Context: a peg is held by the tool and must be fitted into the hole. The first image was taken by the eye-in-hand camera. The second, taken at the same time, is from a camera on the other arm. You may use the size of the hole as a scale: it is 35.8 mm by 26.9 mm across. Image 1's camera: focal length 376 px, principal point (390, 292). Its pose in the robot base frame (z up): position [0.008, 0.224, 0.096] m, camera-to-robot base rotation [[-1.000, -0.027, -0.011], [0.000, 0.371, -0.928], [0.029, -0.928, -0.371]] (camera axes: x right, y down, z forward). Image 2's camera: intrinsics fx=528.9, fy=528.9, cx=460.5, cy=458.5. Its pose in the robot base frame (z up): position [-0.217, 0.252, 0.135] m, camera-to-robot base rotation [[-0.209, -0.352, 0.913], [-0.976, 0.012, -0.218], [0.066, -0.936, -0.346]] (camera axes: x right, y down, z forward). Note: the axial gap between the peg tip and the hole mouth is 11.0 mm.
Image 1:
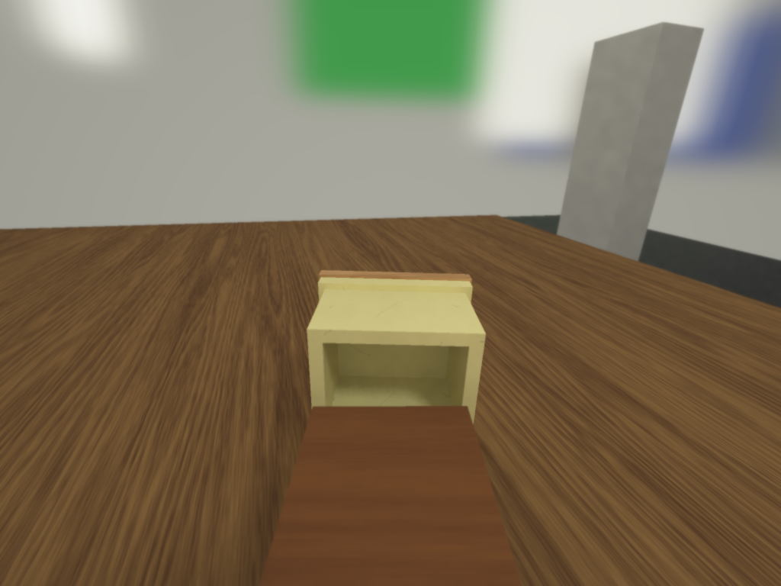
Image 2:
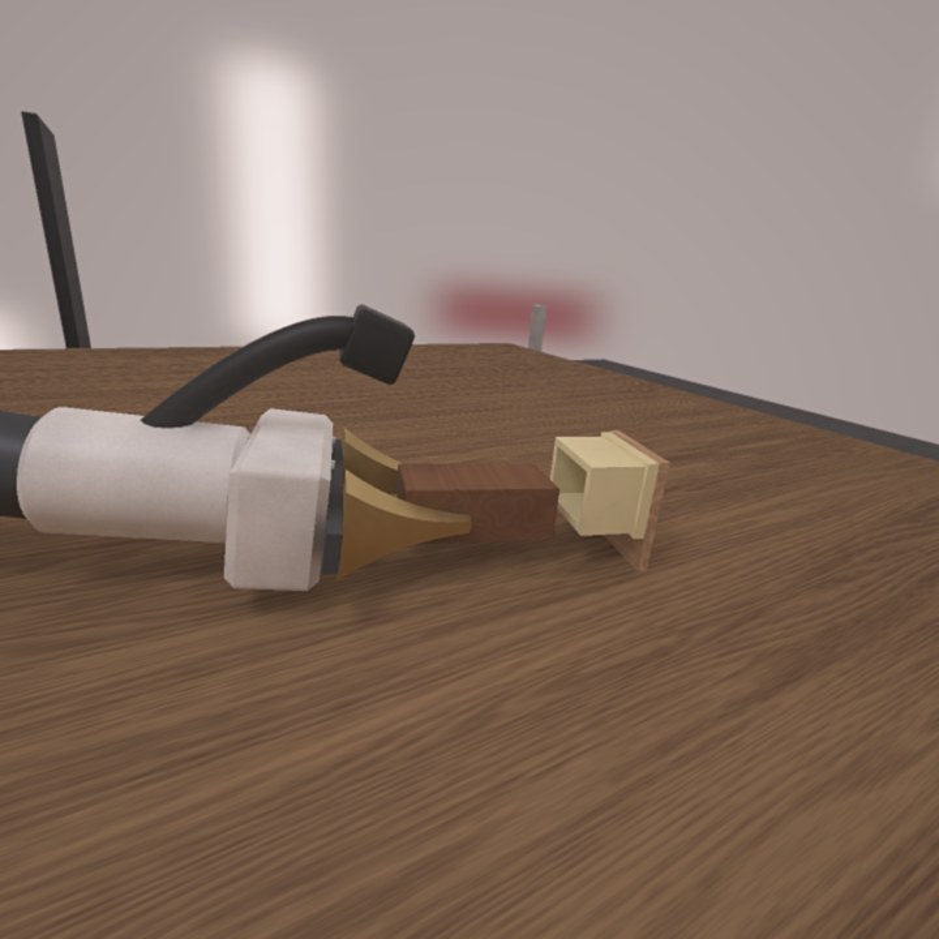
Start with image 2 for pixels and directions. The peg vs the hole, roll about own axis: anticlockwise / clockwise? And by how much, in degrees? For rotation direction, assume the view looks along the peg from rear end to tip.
1.7° anticlockwise
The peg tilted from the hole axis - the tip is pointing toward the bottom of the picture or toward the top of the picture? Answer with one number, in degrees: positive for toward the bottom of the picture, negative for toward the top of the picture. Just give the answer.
0.7
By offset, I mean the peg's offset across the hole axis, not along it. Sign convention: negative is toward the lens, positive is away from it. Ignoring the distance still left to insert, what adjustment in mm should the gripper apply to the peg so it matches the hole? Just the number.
-4
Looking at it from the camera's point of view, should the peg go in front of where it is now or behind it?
front
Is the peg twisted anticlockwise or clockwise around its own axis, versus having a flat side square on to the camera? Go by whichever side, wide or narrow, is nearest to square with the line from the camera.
clockwise
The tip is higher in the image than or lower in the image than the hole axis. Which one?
lower
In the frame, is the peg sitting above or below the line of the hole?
Below
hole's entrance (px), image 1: (394, 390)
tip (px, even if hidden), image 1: (390, 448)
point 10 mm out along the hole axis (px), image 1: (394, 416)
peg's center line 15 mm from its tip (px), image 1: (390, 504)
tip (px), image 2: (543, 499)
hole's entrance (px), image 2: (567, 483)
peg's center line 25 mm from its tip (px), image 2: (495, 500)
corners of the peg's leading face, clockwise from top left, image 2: (535, 465), (560, 489), (553, 537), (529, 508)
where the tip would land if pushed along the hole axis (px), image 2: (564, 498)
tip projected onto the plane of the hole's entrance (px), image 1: (390, 417)
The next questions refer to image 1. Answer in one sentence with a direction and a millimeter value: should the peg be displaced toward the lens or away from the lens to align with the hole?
It should be displaced 9 mm toward the lens.
